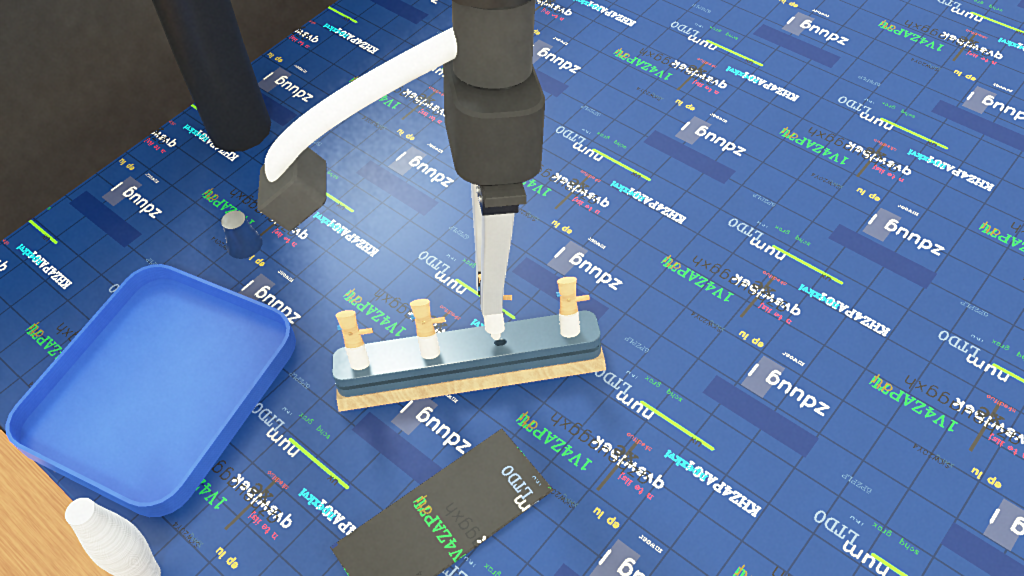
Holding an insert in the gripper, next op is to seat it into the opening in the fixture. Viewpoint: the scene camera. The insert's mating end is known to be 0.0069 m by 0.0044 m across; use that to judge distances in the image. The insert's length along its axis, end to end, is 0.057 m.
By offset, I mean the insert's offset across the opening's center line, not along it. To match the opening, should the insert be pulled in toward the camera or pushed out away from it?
Pulled in

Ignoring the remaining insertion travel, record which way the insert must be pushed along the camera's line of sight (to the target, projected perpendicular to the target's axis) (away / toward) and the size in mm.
Toward, 1 mm

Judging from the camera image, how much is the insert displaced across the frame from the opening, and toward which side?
2 mm toward the left
